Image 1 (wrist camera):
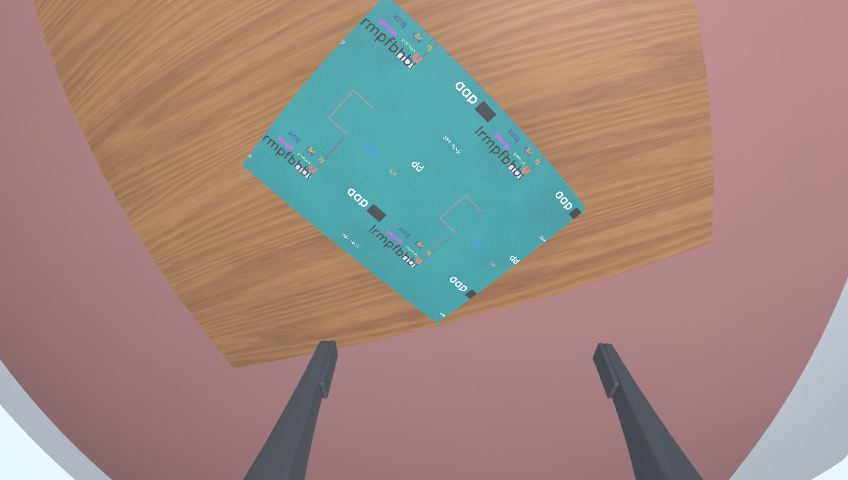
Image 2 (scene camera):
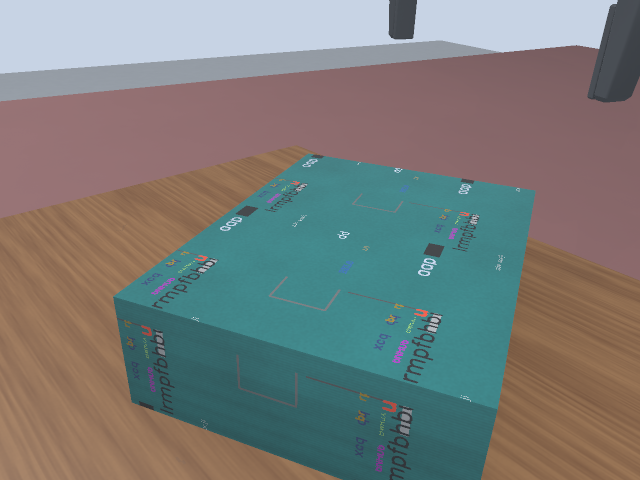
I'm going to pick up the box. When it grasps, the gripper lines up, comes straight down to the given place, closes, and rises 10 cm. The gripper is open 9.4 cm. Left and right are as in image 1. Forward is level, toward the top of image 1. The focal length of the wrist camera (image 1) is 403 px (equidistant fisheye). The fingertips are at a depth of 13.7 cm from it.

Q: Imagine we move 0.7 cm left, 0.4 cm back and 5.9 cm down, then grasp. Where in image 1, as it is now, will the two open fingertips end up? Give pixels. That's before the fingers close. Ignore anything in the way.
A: (348, 266) and (542, 270)

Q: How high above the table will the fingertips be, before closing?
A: 1.4 cm

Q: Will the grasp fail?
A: Yes.

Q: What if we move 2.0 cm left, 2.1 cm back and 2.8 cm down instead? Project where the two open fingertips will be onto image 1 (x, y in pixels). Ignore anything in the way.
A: (312, 333) and (523, 340)

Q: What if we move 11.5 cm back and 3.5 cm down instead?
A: (374, 437) and (527, 439)

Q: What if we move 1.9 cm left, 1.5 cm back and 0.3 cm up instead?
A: (292, 377) and (540, 385)

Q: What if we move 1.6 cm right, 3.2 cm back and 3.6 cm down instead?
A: (394, 342) and (586, 342)

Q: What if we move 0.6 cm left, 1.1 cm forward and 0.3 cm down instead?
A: (317, 317) and (585, 322)

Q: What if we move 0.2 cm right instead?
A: (342, 348) and (600, 349)

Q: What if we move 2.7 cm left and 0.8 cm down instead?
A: (272, 327) and (520, 337)
